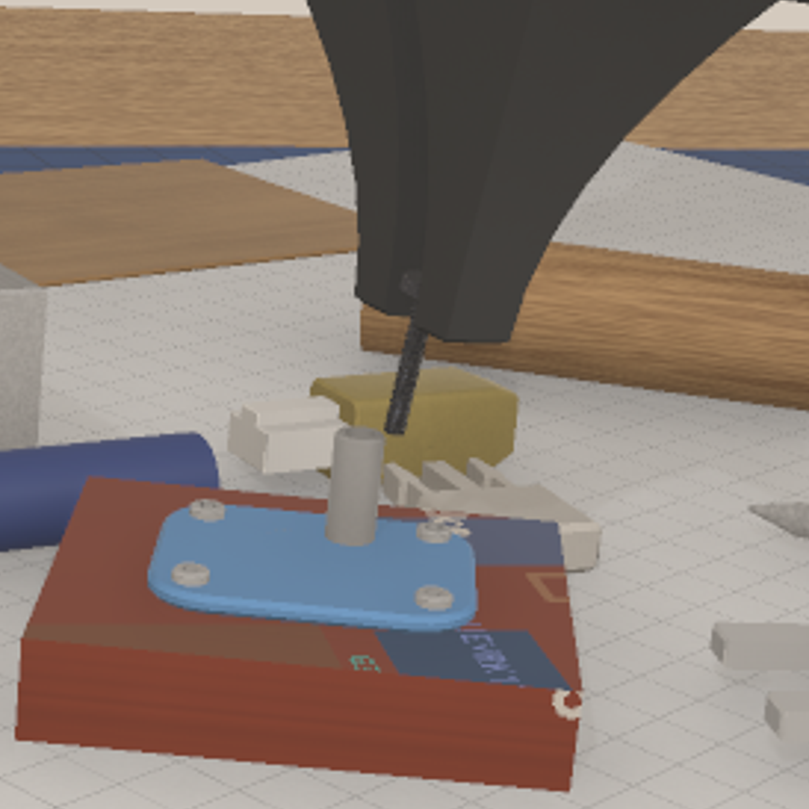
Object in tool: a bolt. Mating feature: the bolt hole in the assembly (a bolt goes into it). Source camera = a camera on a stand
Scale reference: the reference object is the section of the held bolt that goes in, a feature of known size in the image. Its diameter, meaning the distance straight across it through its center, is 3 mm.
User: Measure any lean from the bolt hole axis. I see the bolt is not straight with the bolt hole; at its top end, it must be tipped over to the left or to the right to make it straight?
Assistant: It must be tipped to the left.

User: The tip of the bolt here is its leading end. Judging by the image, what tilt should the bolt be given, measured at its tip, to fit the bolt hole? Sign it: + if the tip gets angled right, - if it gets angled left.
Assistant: 7°

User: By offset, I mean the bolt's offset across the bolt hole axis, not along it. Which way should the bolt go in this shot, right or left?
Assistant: It should go left.

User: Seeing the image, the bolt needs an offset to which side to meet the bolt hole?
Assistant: The left

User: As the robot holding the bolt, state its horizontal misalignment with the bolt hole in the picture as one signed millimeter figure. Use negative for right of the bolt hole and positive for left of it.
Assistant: -4 mm
